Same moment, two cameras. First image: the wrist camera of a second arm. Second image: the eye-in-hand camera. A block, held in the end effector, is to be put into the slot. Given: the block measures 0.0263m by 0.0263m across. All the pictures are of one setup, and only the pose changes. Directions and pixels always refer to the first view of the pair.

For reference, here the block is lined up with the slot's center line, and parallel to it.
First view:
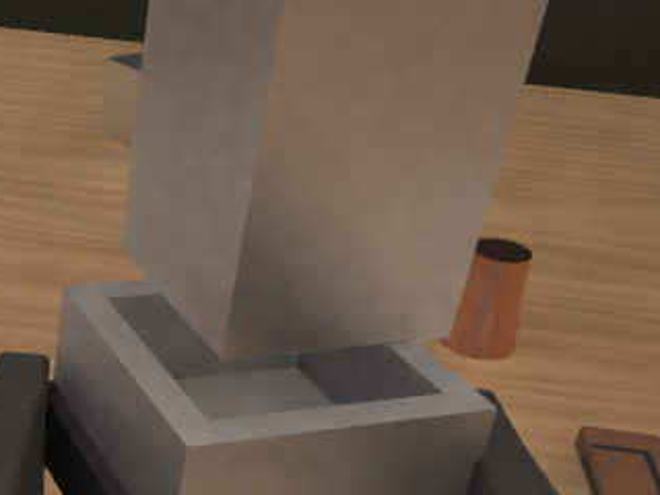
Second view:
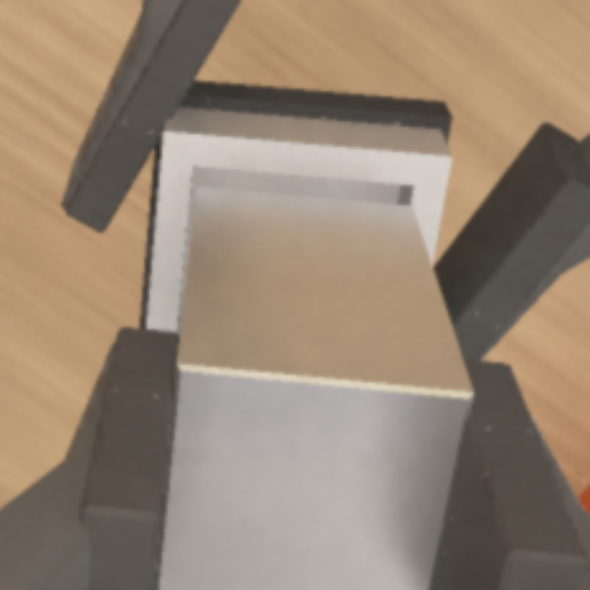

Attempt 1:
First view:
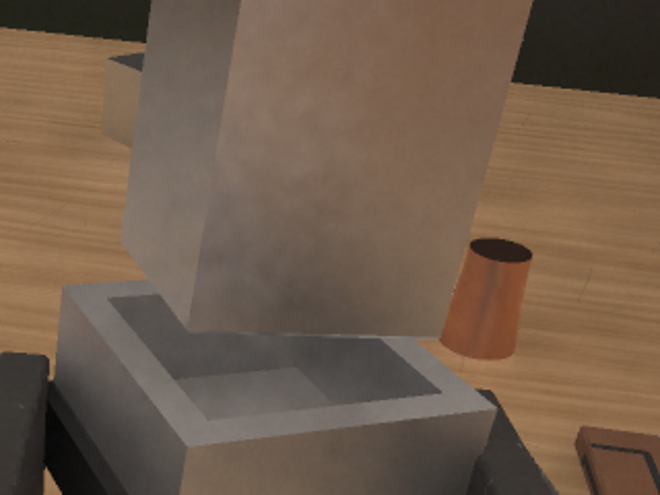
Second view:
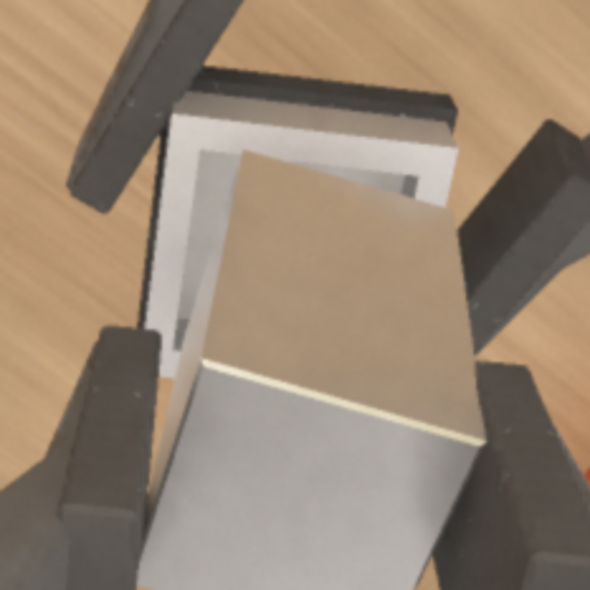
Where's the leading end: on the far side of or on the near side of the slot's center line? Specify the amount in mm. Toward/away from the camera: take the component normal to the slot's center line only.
Near side, 3 mm
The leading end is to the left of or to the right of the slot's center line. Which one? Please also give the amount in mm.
Left, 1 mm
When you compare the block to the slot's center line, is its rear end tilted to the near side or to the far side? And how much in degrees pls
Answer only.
Far side, 5.6°
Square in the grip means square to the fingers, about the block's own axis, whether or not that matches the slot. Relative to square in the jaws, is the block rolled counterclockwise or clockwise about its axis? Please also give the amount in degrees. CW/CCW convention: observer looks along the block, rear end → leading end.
Clockwise, 10.3°
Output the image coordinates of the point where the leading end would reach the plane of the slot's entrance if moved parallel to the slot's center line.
(257,353)

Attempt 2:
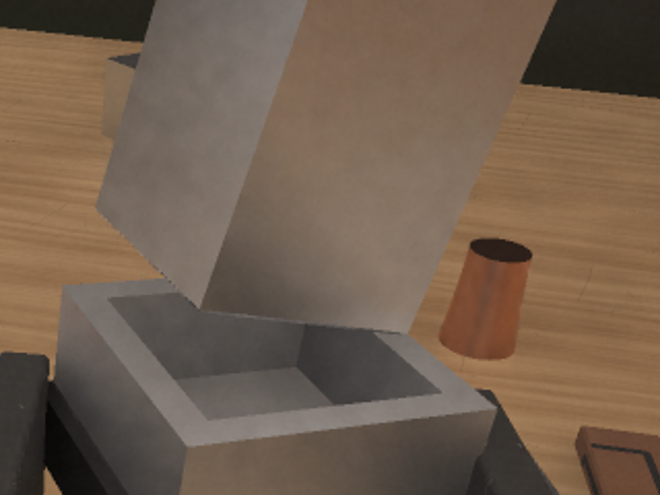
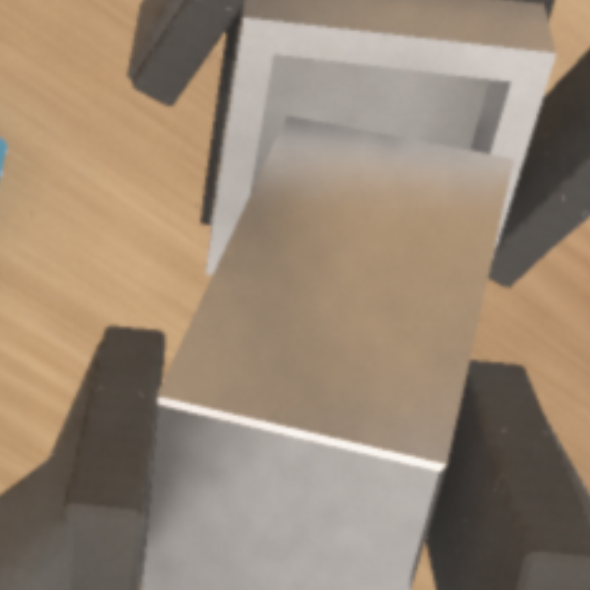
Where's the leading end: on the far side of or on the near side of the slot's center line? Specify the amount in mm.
Far side, 2 mm
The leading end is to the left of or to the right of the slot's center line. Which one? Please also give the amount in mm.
Left, 4 mm
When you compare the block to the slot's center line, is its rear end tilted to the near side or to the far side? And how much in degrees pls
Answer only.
Far side, 6.6°
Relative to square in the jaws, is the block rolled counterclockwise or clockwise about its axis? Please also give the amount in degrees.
Counterclockwise, 0.1°
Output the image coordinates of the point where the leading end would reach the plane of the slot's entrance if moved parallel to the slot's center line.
(235,328)

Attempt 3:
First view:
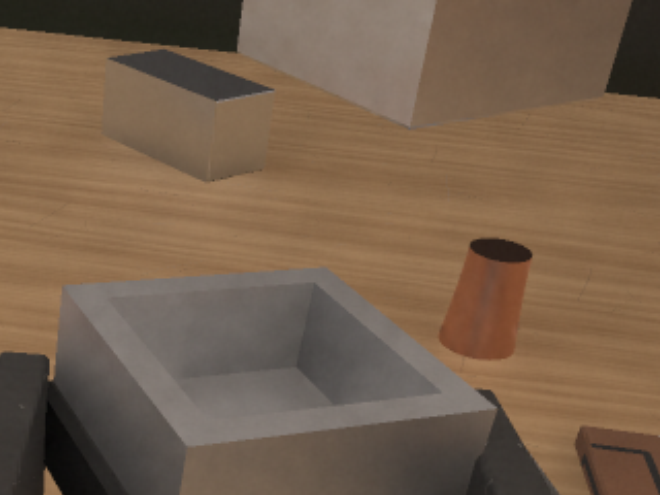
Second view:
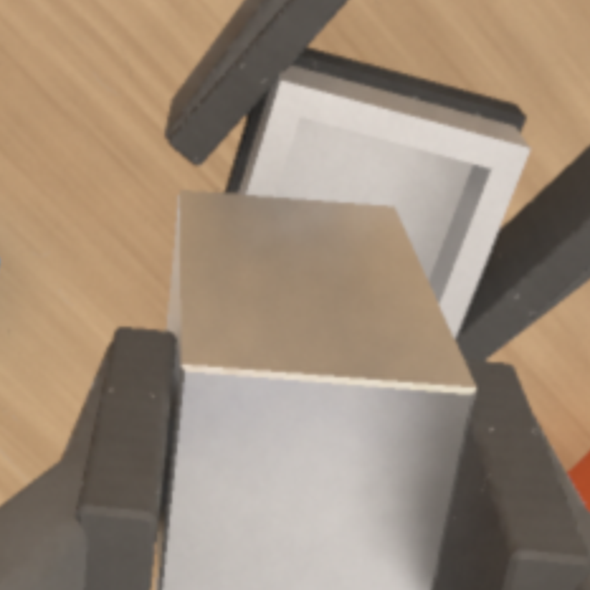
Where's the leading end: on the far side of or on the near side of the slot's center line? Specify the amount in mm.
Far side, 10 mm
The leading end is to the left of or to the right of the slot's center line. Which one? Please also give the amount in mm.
Right, 9 mm
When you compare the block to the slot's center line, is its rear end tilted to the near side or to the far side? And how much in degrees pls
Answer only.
Near side, 1.3°
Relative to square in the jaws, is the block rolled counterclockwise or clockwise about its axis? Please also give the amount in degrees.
0.0°
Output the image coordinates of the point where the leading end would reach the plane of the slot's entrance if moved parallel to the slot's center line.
(354,322)

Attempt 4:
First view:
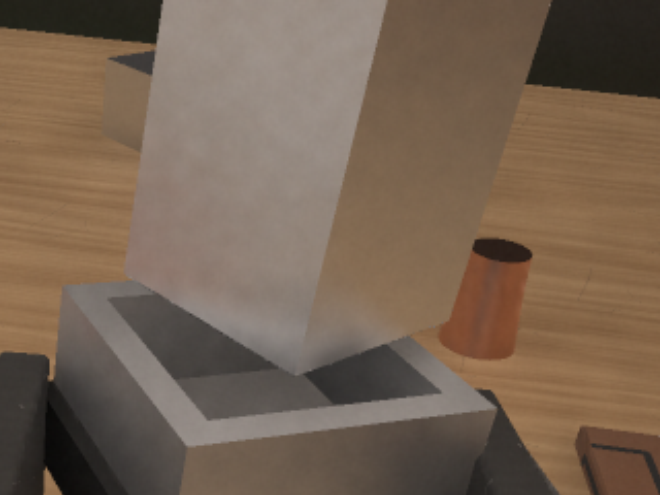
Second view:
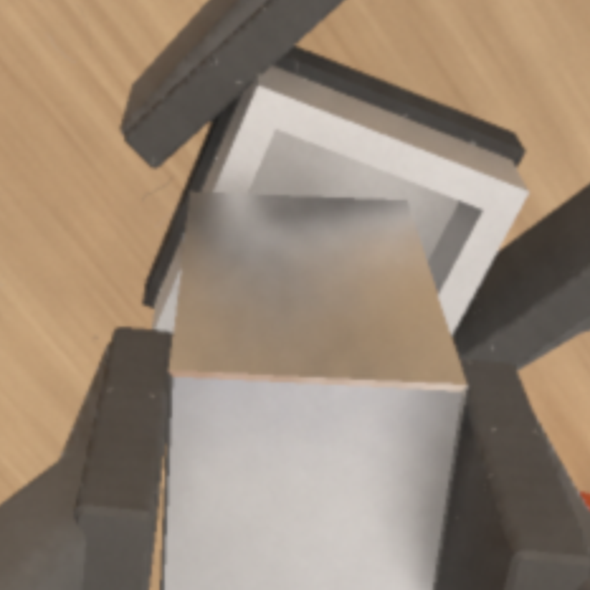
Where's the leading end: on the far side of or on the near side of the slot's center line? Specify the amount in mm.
Far side, 6 mm
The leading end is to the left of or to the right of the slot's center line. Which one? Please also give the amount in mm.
Right, 1 mm
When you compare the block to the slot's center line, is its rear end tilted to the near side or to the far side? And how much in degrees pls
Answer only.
Near side, 0.4°
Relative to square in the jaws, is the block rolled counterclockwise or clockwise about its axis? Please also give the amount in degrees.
Counterclockwise, 2.9°
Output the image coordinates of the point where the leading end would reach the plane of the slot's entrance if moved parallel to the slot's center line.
(280,322)

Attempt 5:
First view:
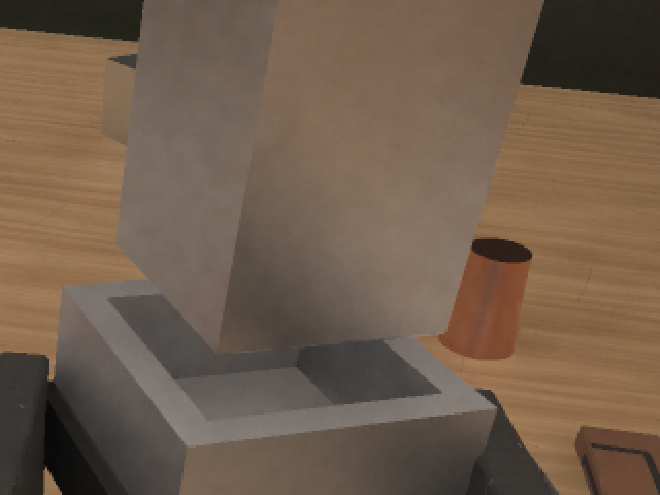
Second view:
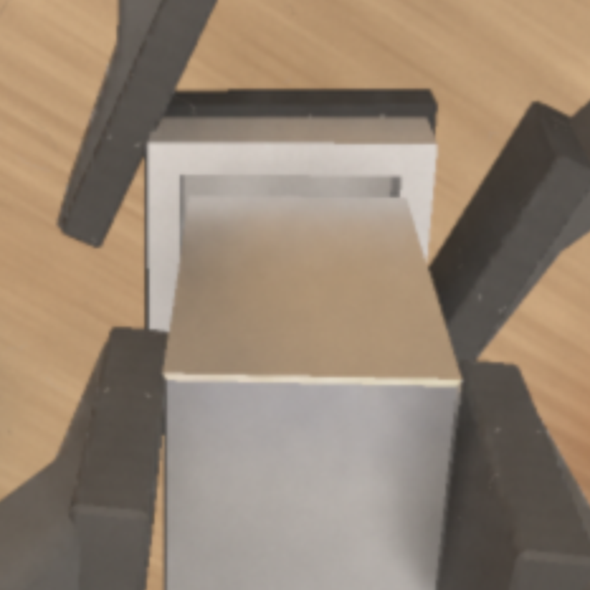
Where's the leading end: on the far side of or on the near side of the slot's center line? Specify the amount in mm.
0 mm
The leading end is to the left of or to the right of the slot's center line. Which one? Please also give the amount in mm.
Left, 1 mm
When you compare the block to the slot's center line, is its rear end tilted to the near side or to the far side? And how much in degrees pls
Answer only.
0.0°
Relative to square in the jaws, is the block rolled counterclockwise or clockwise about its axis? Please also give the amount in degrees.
Counterclockwise, 5.0°
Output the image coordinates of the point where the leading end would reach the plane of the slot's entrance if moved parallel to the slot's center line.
(261,344)
